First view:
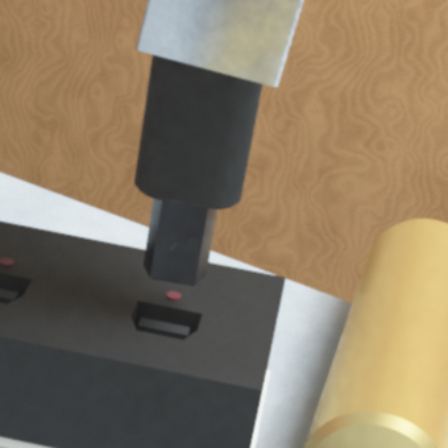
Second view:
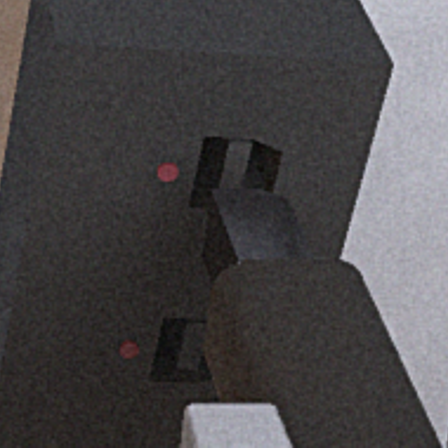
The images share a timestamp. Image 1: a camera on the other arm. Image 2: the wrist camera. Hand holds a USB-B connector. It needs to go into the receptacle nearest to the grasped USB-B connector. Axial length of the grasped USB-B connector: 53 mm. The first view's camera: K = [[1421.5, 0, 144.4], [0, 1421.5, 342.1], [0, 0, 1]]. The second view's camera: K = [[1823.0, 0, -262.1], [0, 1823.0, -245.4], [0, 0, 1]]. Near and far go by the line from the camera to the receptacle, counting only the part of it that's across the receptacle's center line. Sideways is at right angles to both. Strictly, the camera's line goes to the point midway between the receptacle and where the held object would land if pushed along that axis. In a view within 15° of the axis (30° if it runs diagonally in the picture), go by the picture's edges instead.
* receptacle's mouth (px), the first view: (165, 320)
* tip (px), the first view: (174, 269)
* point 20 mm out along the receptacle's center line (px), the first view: (187, 177)
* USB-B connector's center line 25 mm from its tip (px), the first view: (205, 82)
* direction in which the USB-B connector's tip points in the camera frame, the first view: [-0.14, 0.85, 0.51]
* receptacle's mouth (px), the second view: (236, 174)
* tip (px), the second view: (244, 220)
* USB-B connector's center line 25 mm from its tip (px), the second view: (326, 425)
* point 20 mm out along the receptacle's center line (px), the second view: (291, 322)
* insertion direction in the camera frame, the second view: [0.01, -0.44, 0.90]
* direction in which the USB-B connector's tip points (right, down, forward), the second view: [-0.02, -0.43, 0.90]
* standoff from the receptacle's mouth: 7 mm
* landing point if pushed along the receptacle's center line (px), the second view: (227, 173)
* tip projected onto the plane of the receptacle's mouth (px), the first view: (167, 317)
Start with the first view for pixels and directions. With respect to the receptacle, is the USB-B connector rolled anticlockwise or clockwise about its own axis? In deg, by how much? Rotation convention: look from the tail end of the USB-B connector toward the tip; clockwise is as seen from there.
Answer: anticlockwise, 4 degrees
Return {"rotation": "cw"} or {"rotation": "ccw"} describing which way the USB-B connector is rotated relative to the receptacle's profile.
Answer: {"rotation": "ccw"}
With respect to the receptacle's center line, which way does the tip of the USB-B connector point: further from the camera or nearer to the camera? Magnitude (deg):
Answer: further, 1 degree
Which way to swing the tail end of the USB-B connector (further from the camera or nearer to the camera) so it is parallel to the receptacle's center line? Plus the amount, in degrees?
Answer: further, 1 degree
